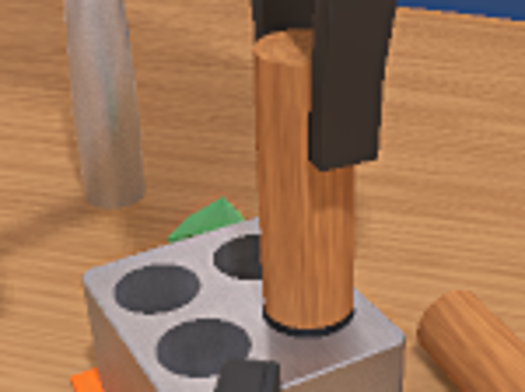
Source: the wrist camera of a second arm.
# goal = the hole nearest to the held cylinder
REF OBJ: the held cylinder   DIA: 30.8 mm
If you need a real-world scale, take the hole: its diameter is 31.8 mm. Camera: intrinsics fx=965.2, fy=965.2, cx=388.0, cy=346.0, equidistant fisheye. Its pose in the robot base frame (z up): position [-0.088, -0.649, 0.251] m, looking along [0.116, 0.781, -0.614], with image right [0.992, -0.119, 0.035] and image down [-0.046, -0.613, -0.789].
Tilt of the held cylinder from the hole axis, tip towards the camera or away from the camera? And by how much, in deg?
0°
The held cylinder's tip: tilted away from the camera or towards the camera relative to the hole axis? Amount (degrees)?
0°
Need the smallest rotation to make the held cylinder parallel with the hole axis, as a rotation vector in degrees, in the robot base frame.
[0, 0, 0]
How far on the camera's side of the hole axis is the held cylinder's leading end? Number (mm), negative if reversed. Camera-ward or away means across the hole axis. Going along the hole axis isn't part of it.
0.1
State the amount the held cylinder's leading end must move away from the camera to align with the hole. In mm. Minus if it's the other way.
0.1
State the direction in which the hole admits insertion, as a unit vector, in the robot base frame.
[0.00, 0.00, -1.00]
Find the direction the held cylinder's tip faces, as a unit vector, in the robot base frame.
[0.00, 0.00, -1.00]
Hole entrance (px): (308, 309)
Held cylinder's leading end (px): (308, 301)
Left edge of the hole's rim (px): (262, 310)
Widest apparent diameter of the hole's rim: 92 px
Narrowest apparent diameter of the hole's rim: 54 px
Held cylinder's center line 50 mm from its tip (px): (306, 171)
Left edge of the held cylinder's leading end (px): (263, 302)
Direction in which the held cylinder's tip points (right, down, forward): [-0.03, 0.79, 0.61]
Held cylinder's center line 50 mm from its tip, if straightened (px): (306, 171)
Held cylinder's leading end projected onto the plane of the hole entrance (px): (308, 310)
